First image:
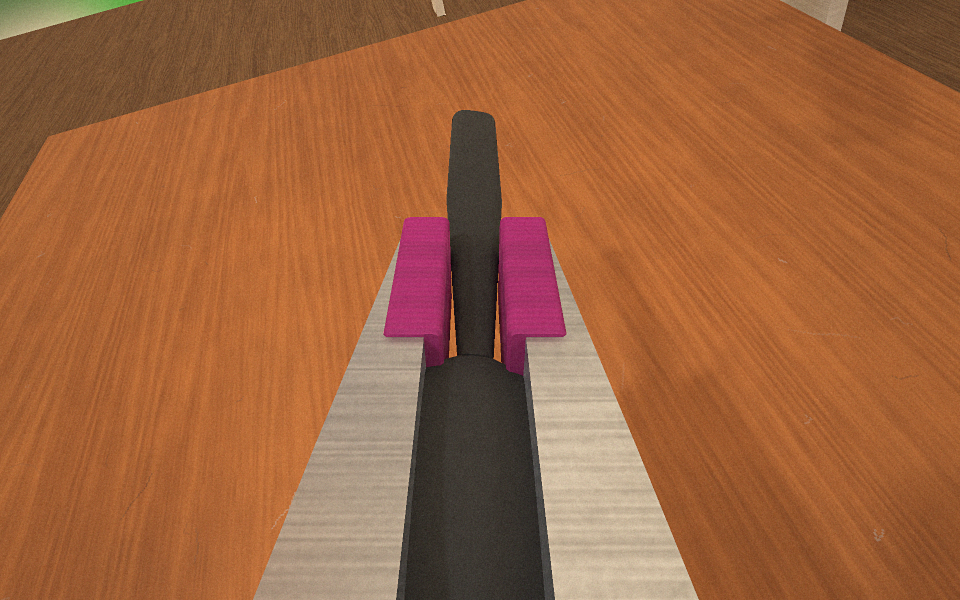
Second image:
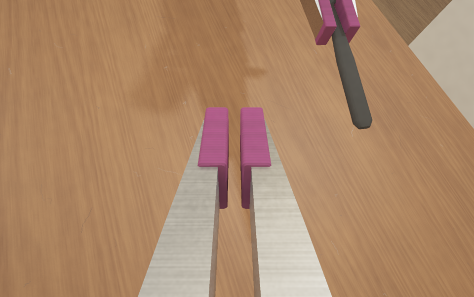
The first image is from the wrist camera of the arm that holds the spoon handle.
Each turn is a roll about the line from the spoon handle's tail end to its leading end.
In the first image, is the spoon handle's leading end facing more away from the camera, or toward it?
Away
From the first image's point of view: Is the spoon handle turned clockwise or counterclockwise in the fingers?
Clockwise
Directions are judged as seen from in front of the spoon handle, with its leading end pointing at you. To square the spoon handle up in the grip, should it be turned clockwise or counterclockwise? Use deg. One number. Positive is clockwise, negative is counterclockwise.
8
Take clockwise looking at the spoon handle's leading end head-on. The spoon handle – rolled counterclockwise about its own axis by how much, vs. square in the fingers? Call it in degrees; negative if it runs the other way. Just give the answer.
8
